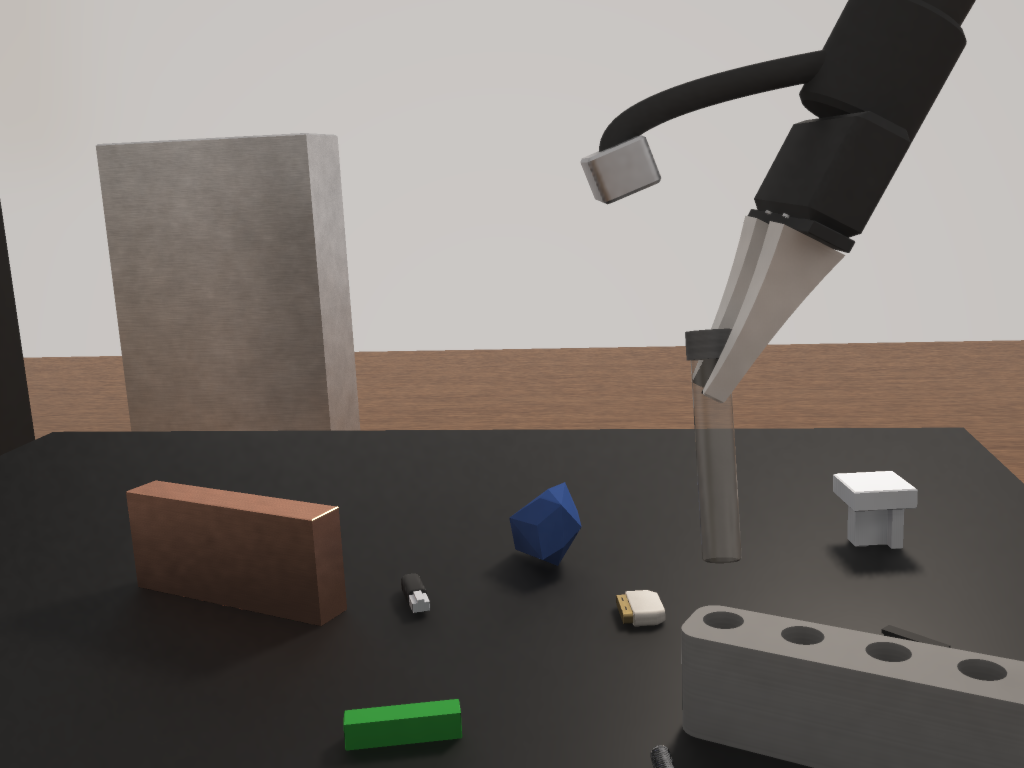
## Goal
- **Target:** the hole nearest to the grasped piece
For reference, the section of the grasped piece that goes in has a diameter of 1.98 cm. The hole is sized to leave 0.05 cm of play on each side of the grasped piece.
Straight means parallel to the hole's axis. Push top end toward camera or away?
toward

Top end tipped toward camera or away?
away

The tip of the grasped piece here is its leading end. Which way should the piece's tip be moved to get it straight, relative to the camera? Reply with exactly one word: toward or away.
away

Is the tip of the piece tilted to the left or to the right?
The tip is tilted to the right.

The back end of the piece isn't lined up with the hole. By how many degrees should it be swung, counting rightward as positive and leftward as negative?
+3°

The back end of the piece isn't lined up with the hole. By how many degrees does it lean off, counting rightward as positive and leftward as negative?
-3°
